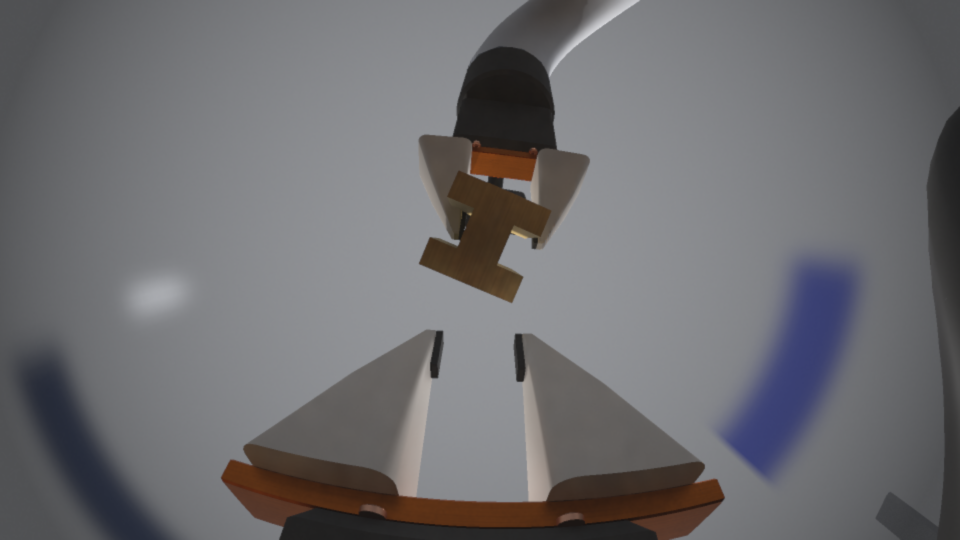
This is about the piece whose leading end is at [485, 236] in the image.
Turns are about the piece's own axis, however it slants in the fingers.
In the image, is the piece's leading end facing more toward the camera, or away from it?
toward
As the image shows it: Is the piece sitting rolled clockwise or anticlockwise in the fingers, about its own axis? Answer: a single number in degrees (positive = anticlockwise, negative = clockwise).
-17
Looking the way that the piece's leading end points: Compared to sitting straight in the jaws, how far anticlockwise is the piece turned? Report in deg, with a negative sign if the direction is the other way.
17
